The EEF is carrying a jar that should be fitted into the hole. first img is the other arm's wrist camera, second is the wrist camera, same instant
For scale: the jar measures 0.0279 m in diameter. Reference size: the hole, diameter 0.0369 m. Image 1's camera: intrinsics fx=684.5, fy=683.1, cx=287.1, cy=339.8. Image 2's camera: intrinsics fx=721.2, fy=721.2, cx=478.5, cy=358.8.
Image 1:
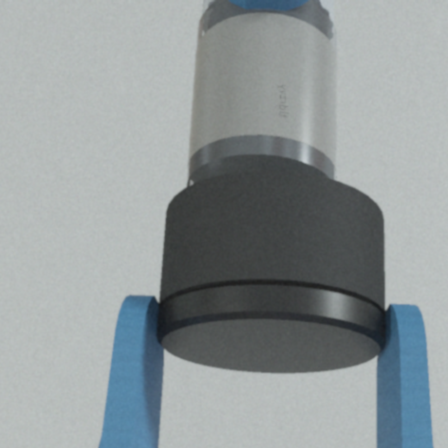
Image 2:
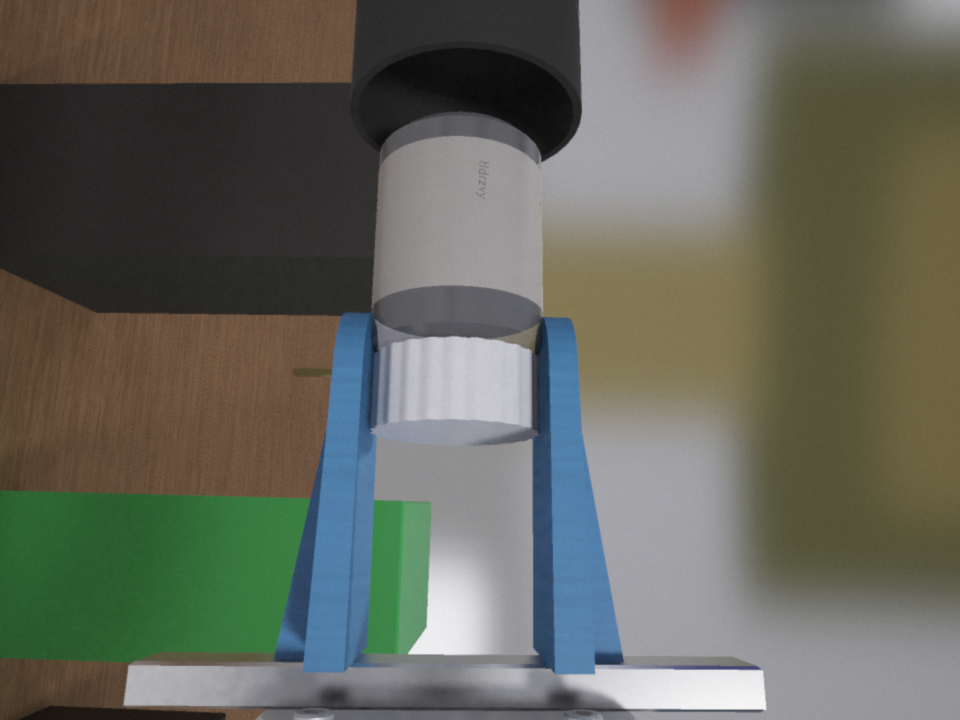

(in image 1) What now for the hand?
It's lined up and straight, so push it straight in.
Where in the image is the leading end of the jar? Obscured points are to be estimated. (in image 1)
[261, 202]
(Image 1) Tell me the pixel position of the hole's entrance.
[275, 224]
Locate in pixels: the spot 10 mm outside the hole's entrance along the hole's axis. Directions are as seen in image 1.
[276, 175]
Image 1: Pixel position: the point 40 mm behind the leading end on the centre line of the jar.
[268, 22]
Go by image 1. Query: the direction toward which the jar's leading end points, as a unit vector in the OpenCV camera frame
[-0.03, 0.97, -0.26]
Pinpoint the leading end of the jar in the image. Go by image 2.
[460, 151]
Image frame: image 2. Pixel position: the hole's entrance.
[466, 119]
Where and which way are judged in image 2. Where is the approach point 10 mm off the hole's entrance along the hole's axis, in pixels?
[465, 171]
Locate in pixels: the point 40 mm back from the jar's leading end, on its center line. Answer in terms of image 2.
[456, 373]
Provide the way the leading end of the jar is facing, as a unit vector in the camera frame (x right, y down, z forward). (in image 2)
[0.01, -0.97, 0.26]
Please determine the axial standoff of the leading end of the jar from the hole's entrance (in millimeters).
4.6 mm
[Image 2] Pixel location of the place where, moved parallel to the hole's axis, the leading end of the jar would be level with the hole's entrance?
[461, 128]
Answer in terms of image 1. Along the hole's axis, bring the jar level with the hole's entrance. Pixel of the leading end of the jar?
[260, 225]
